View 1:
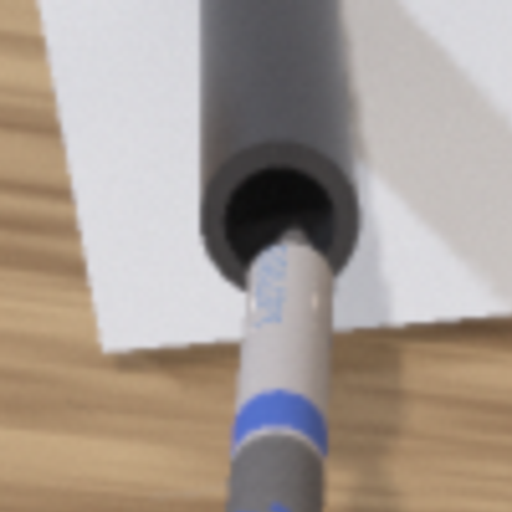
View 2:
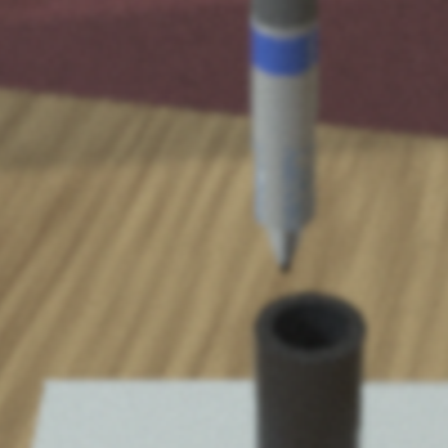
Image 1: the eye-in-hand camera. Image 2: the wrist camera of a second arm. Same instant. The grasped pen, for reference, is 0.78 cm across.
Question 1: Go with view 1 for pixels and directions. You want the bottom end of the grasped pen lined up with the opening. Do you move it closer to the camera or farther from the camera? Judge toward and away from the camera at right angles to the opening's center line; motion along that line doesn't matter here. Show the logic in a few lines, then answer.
View 1: leading end at (295, 227), opening at (280, 223)
View 2: leading end at (285, 272), opening at (310, 325)
Let g be the gap along the axis, d the offset away from view 1's camera, and s the offset to the right in view 1
s ≈ 1.4 mm
In view 1 it looks 0.4 mm out along the axis: 0.46 g + 0.89 d - 0.01 s = 0.4
In view 2 it looks 7.1 mm out along the axis: 0.78 g - 0.02 d + 0.62 s = 7.1
Solving: g = 7.9 mm, d = -3.6 mm
So: farther
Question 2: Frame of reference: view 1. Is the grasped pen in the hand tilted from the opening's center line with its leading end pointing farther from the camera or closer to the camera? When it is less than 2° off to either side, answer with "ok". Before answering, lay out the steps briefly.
If it were straight, the grasped pen would be seen about 27° from end-on
It's seen about 27° from end-on
Its rear end leans 27 - 27 = 0°
So: ok
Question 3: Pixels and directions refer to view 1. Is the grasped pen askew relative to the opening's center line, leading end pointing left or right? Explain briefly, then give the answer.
Leading end at (295, 227)
30 mm back along its center line: (282, 409)
If it were straight, that would be at (305, 408)
The difference has a component of 23.5 px left
At about 11.86 px/mm, that's 23.5 / 11.86 = 2.0 mm
Its rear end leans asin(2.0 / 30) = 4° that way, so its leading end points right
So: right
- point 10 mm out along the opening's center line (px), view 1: (282, 277)
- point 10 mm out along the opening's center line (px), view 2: (311, 267)
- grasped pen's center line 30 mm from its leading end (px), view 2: (285, 84)
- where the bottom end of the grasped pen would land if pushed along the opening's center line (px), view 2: (285, 318)
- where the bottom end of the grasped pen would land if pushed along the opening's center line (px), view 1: (292, 185)
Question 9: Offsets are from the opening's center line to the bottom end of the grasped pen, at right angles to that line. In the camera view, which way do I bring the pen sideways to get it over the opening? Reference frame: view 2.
To the right
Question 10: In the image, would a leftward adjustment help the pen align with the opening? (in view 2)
No
